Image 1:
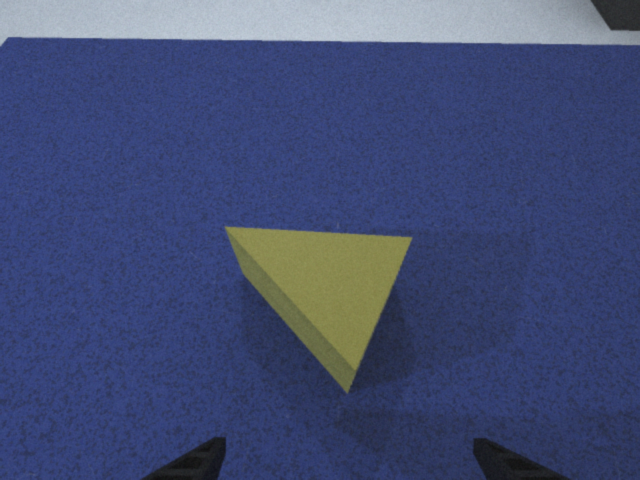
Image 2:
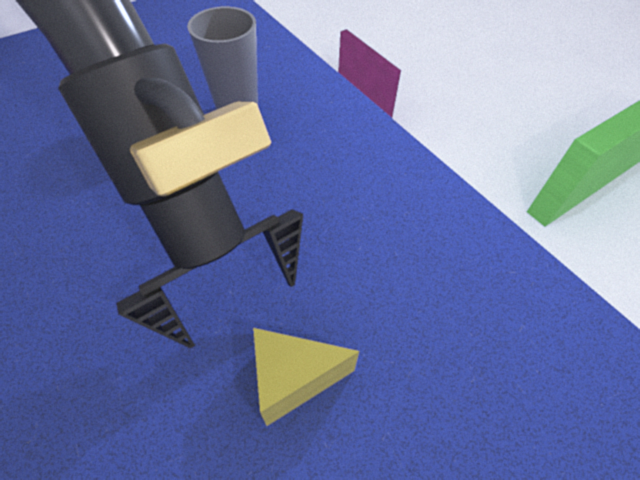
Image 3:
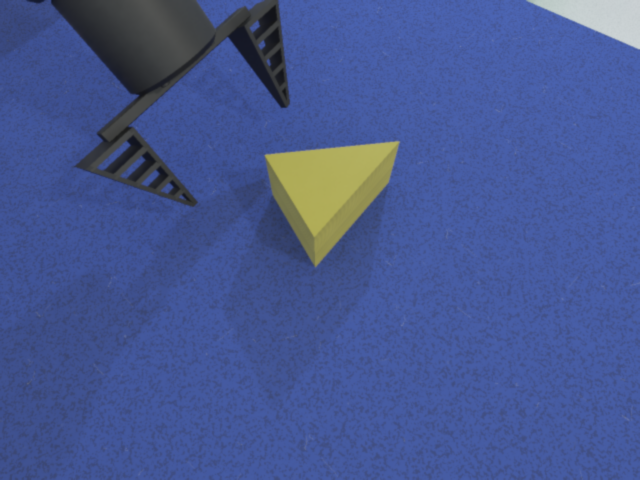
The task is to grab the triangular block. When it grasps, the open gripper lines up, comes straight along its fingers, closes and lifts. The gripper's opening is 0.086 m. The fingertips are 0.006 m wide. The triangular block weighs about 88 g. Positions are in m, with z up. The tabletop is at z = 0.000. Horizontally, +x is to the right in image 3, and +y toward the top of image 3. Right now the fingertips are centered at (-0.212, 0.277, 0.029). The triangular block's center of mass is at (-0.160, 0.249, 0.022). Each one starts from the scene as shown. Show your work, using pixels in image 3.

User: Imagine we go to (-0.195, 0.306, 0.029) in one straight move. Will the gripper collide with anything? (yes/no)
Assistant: Path of the gripper's tip: (242, 152) to (271, 115)
Height above the table: 0.029 m to 0.029 m
Nothing is in the way.
Answer: no

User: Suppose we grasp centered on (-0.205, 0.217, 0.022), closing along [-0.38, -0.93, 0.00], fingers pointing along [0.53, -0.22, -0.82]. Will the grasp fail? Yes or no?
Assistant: Open fingertips: (213, 311) and (279, 185)
Their height above the table: 0.022 m
Way in: a finger hits the triangular block at (266, 161).
Answer: Yes
